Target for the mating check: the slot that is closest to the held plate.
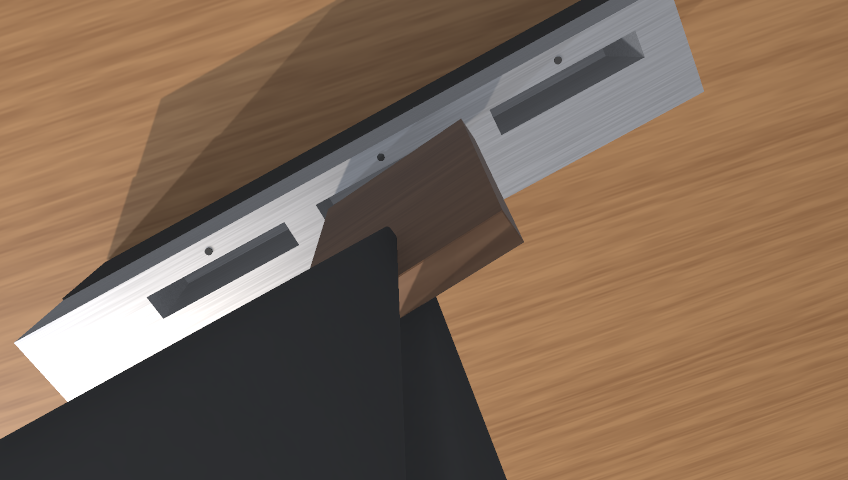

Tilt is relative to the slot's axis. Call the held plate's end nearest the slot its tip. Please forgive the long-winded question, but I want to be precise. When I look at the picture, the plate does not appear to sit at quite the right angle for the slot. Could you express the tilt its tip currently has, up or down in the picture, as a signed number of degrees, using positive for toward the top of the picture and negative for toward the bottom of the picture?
+6°
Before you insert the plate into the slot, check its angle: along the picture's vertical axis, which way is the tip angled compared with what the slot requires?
Up
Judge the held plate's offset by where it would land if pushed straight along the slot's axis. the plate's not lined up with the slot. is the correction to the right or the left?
to the left
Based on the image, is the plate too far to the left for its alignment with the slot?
No
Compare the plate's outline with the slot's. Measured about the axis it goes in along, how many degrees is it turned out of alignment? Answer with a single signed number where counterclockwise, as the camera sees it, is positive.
+7 degrees
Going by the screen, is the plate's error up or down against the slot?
The error is up on the screen.
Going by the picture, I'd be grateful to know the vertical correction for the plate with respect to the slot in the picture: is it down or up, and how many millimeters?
Down, 1.9 mm
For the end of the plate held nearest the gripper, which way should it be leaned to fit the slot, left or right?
right
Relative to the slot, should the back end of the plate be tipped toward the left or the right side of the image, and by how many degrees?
Toward the right side, 4 degrees
